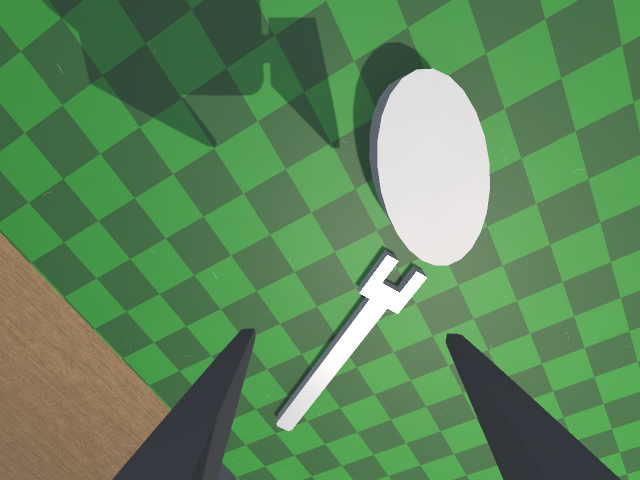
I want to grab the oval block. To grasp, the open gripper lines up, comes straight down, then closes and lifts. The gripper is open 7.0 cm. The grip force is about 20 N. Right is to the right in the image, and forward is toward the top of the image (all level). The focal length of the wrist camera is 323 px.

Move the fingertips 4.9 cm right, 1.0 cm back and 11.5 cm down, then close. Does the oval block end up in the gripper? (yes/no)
no

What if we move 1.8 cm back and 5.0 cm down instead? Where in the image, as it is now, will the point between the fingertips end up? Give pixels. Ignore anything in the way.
(343, 303)

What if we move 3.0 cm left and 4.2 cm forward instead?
(260, 225)

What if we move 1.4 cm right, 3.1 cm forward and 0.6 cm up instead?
(398, 265)

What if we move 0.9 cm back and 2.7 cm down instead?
(345, 313)

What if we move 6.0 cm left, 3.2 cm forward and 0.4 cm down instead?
(178, 248)
